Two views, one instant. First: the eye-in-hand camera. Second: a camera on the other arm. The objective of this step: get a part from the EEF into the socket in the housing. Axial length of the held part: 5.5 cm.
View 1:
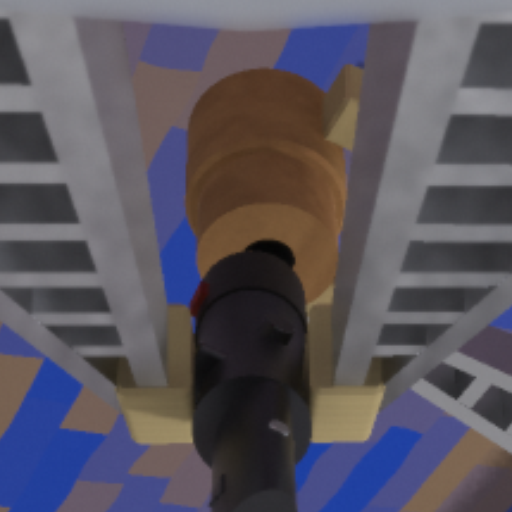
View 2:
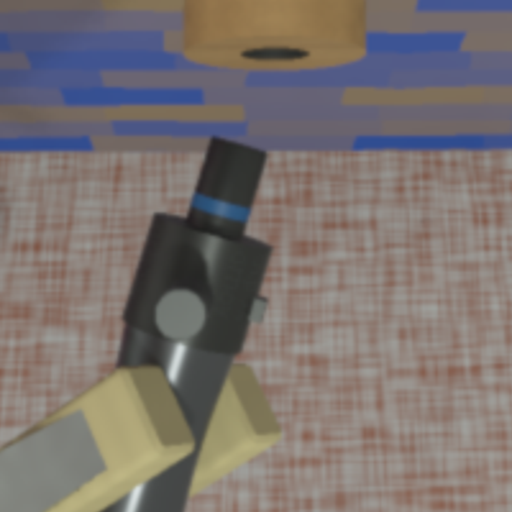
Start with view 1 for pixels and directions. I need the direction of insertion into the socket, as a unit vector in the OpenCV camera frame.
[-0.05, -0.77, 0.64]
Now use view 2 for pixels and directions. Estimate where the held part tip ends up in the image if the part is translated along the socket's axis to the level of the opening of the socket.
(240, 62)
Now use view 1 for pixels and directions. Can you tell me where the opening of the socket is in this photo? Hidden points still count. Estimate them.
(267, 260)
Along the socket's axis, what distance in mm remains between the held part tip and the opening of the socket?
7 mm
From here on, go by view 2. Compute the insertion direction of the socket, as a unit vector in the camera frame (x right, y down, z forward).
[-0.02, -0.97, 0.22]
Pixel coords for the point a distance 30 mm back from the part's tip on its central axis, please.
(139, 474)
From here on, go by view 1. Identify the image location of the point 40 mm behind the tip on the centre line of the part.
(252, 450)
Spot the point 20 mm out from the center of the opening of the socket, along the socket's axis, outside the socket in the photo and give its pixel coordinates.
(270, 386)
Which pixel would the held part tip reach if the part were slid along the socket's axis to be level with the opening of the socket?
(250, 229)
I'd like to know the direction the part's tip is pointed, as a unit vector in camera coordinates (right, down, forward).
[-0.05, -0.51, 0.86]
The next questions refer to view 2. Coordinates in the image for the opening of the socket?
(275, 54)
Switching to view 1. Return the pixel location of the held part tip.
(251, 273)
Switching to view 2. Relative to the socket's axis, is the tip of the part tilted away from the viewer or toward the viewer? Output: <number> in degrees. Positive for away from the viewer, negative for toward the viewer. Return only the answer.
-9
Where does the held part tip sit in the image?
(240, 144)
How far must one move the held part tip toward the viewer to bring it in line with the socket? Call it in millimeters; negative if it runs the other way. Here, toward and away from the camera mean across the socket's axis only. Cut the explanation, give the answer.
+4
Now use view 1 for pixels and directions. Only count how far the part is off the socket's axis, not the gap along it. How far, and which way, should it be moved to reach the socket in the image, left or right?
2 mm right
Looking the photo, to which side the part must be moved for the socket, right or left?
Right
